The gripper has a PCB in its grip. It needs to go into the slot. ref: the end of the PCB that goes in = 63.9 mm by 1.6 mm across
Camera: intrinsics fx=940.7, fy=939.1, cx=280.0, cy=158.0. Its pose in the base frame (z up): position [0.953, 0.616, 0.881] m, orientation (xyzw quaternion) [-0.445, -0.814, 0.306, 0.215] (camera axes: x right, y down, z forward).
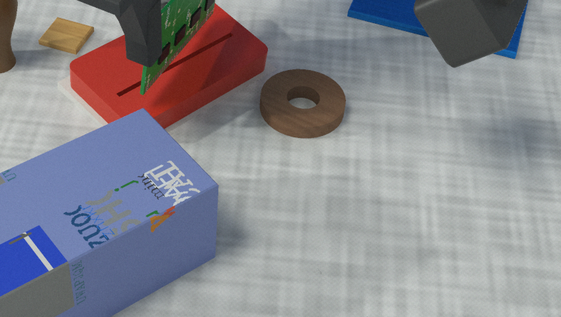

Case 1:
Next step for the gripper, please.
Swing the PCB's rear end 3° left, pivoting on its leading end. Roll it 22° clockwise, as seen from its rear end. Then push it straight in.
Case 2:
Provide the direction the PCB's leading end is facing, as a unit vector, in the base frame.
[0.04, -0.11, -0.99]
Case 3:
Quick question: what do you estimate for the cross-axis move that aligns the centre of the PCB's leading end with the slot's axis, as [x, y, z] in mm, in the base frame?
[-0.1, -0.2, 0.0]
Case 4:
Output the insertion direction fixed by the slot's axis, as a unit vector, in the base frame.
[-0.02, -0.08, -1.00]
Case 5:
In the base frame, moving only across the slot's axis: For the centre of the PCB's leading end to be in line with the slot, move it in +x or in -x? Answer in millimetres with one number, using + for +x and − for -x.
-0.1
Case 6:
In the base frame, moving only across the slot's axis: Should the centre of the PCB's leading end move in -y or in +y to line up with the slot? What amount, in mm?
-y, 0.2 mm
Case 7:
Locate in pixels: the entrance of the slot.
[177, 63]
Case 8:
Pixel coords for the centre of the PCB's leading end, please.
[178, 51]
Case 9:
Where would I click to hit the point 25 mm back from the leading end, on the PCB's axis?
[185, 6]
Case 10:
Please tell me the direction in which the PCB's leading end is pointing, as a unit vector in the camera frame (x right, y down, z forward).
[-0.20, 0.66, 0.73]
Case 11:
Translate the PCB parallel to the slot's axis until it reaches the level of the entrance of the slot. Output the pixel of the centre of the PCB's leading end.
[177, 63]
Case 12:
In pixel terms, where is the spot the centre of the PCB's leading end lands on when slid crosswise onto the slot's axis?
[178, 51]
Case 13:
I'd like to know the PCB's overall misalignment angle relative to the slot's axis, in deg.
4°
